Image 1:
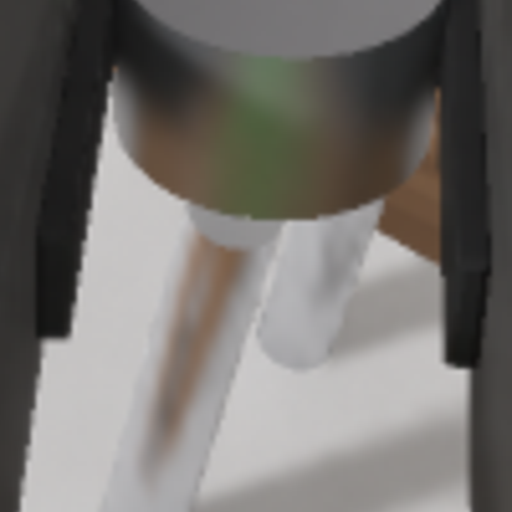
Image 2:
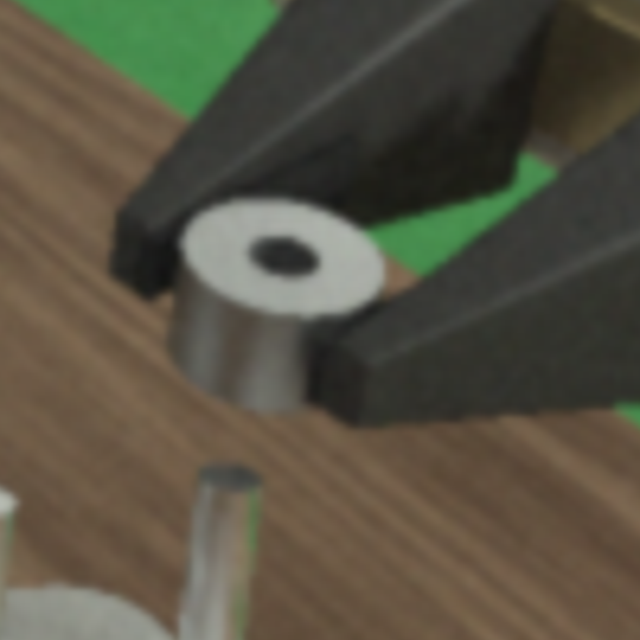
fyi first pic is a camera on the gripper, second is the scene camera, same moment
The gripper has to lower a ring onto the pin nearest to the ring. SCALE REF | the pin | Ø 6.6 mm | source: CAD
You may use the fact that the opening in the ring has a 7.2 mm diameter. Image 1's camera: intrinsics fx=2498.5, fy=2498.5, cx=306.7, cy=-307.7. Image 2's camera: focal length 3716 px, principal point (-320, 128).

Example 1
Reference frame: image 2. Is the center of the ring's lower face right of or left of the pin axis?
Right
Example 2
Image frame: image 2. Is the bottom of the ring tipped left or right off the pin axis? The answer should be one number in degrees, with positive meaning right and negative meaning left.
-3
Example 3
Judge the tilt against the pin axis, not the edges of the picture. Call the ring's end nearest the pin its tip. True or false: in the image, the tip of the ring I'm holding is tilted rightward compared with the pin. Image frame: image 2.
False
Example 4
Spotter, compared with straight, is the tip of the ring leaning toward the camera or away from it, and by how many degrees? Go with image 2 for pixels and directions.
Away from the camera, 11°
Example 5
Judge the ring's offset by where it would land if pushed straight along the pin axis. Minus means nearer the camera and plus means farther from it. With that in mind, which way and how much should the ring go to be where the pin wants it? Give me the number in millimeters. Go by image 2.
-2.8 mm
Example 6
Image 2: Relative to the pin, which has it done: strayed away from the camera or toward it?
away
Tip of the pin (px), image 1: (235, 210)
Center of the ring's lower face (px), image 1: (272, 118)
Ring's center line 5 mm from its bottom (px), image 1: (277, 54)
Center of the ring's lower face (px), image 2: (264, 356)
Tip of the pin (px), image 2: (230, 477)
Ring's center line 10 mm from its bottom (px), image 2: (280, 274)
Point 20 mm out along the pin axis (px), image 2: (251, 295)
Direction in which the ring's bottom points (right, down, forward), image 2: [-0.07, 0.84, 0.54]
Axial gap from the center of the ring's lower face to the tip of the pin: 12.4 mm
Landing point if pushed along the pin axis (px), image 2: (250, 467)
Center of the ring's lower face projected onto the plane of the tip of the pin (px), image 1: (232, 249)
